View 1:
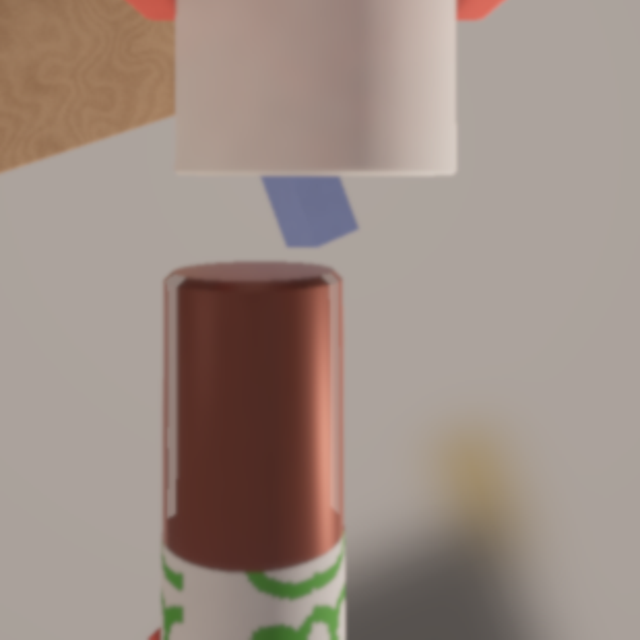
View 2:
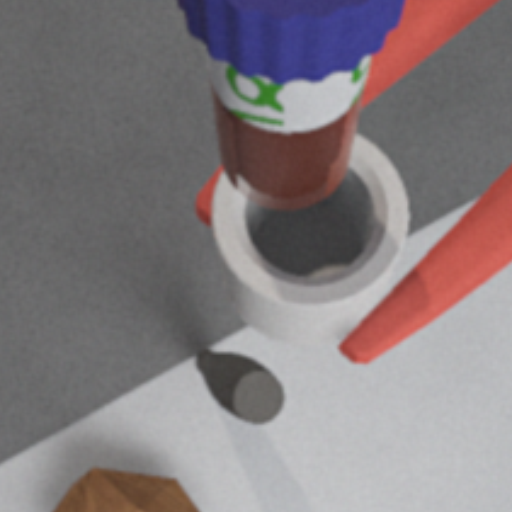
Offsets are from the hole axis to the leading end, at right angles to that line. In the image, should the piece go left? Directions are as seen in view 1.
No
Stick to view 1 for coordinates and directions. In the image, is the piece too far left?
Yes
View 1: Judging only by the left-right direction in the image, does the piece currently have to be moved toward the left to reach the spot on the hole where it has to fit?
No
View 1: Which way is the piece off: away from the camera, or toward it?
toward
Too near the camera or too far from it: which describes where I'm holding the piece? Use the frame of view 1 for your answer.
Too near the camera.
